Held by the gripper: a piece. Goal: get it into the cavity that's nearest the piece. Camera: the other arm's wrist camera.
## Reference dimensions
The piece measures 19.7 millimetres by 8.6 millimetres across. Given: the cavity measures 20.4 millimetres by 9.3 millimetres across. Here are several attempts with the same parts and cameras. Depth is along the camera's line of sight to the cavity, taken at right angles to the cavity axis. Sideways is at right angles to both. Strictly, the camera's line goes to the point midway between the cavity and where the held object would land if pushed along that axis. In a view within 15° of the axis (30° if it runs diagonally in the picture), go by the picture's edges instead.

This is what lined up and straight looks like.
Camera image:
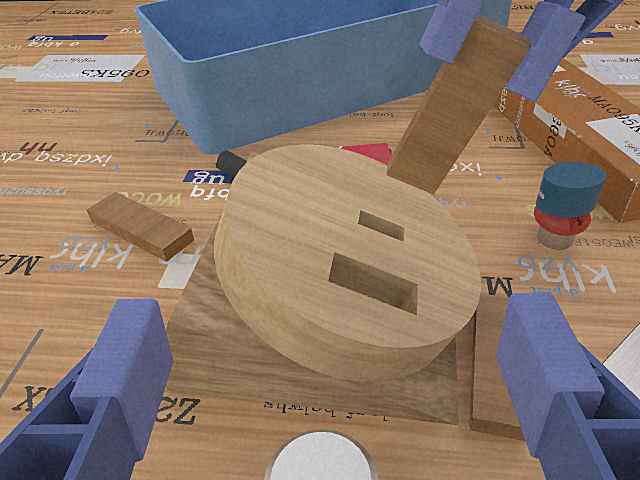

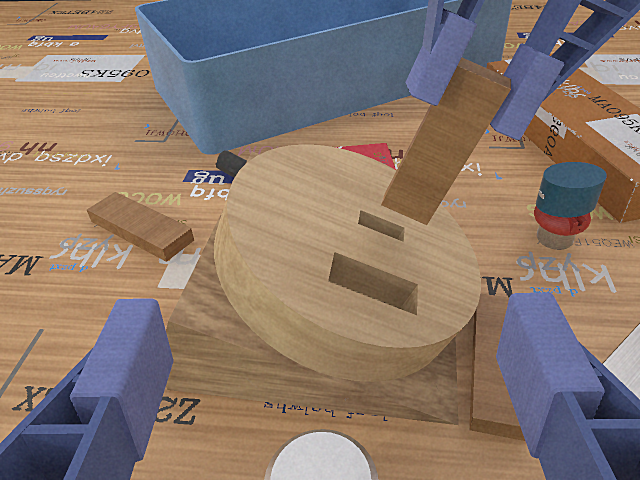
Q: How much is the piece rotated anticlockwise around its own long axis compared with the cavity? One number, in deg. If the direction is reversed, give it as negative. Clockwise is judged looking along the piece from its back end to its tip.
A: -7

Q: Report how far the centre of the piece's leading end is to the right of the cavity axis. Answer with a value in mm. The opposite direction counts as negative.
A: 4.6

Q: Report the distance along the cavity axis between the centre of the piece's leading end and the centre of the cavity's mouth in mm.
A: 12.6 mm
